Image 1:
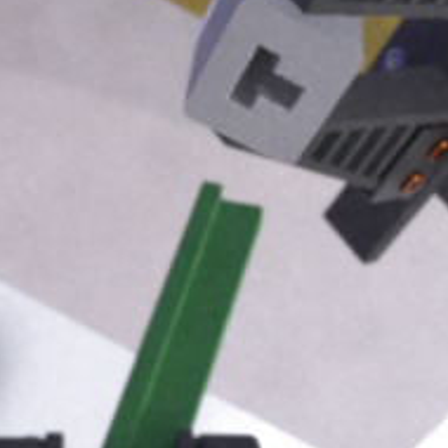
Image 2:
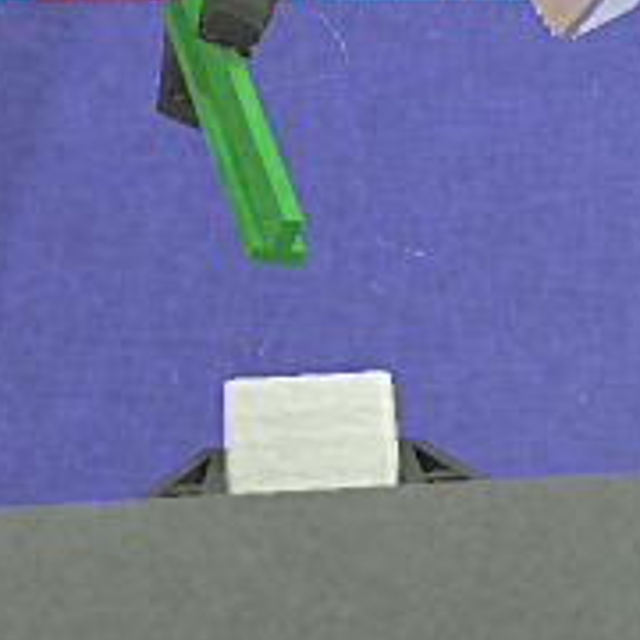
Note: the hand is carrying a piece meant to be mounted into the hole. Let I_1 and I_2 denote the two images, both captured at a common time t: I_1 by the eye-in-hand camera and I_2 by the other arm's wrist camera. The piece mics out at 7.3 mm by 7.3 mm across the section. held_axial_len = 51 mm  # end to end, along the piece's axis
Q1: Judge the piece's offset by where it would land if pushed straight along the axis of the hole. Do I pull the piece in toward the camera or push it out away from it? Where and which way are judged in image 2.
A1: Pull it in toward the camera, 2 mm.
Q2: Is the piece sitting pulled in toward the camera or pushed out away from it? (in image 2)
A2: Pushed out away from the camera, 2 mm.
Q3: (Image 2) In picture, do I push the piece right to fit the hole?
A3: Yes
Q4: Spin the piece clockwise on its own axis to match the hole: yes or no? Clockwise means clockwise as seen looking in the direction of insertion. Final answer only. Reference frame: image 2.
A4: yes
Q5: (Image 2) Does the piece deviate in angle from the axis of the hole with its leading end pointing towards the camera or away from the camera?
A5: towards
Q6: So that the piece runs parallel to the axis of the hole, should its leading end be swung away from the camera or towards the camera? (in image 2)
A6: away
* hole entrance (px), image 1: [269, 86]
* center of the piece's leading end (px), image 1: [232, 209]
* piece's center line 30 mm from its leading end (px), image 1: [159, 415]
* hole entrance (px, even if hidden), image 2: [309, 419]
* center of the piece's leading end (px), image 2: [284, 242]
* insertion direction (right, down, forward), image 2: [0.05, 0.89, -0.46]
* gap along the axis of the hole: 27 mm
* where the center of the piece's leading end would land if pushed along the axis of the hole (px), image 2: [293, 430]
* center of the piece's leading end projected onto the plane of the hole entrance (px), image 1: [246, 91]
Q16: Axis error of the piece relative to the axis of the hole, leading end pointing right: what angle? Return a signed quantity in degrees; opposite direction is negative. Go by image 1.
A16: 9.7
